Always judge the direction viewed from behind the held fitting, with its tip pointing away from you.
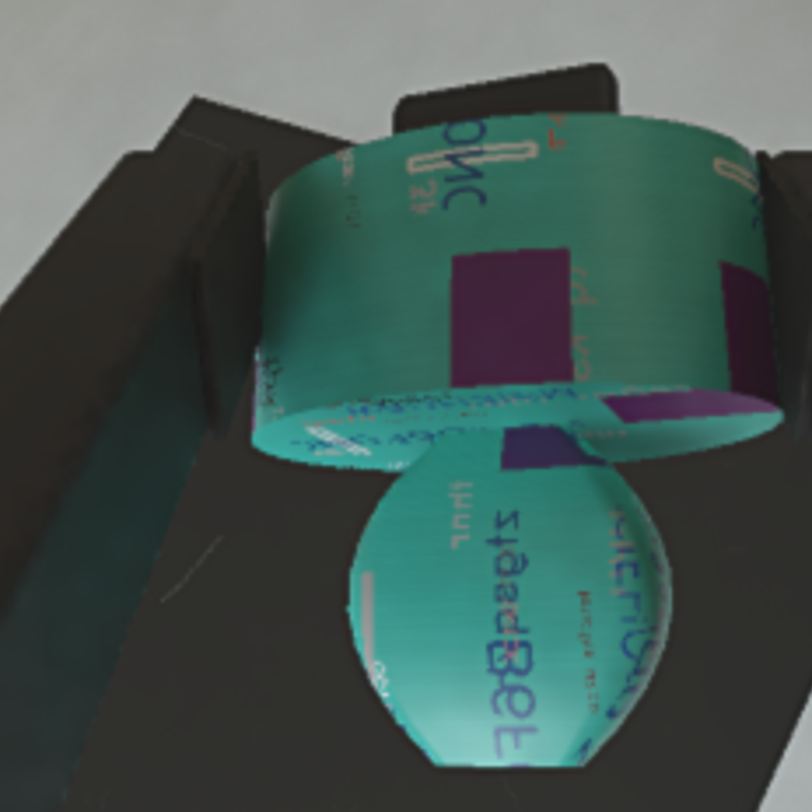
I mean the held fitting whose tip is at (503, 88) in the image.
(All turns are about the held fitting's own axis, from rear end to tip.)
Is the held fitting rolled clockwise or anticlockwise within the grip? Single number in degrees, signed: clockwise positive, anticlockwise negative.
-19
